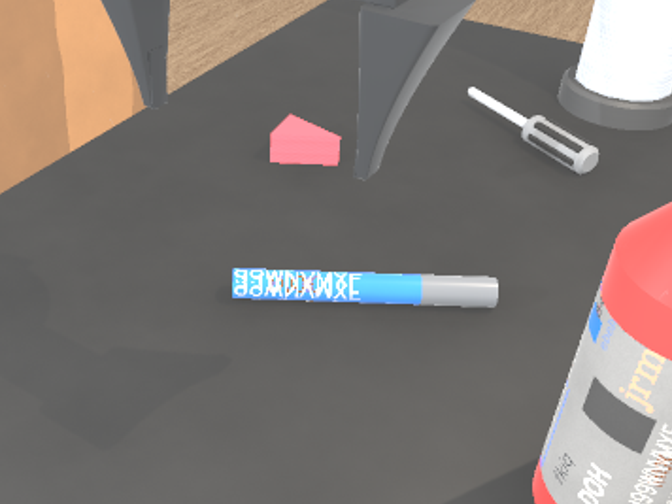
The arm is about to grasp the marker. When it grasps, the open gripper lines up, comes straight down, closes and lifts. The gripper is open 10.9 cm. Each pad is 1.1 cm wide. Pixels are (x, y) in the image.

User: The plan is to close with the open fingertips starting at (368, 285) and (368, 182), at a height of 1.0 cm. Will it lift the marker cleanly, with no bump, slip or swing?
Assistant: No.
